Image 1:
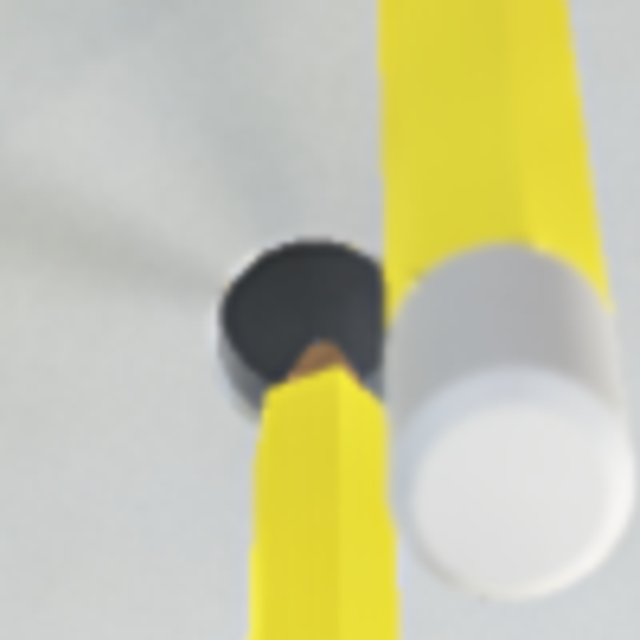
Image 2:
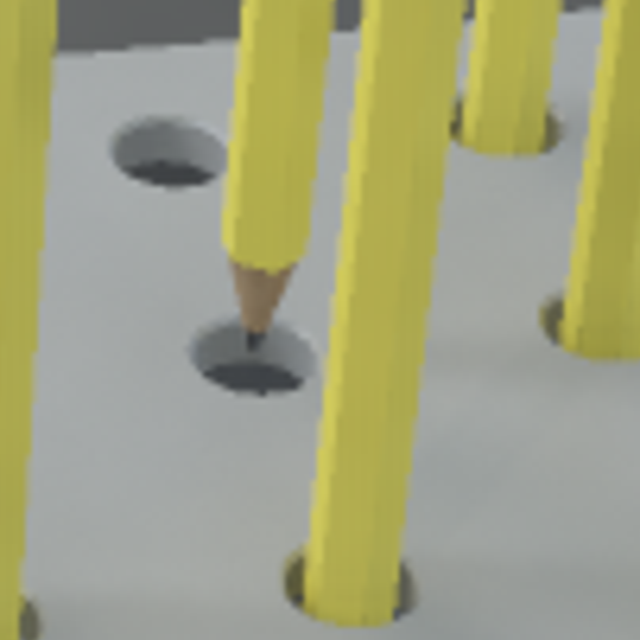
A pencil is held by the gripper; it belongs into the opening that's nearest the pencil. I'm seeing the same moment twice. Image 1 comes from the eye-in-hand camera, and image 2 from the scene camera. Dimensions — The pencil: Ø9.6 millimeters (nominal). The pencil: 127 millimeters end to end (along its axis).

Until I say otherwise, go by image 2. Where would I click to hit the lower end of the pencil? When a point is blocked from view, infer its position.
(253, 349)
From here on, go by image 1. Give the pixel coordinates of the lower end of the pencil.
(323, 341)
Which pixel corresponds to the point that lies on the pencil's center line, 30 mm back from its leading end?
(322, 559)
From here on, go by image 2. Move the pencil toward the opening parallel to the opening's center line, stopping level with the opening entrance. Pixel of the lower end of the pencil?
(252, 358)
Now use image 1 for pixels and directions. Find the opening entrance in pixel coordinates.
(313, 340)
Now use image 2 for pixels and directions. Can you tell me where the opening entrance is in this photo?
(255, 354)
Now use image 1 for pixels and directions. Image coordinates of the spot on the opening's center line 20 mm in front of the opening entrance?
(313, 483)
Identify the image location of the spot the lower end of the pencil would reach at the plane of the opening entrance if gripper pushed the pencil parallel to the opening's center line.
(323, 332)
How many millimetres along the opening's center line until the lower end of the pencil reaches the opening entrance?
1.2 mm
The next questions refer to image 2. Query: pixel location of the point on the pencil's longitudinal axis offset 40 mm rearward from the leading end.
(284, 42)
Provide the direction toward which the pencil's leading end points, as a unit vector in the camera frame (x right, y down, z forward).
[0.02, 0.80, 0.60]
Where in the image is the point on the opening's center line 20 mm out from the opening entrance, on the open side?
(269, 203)
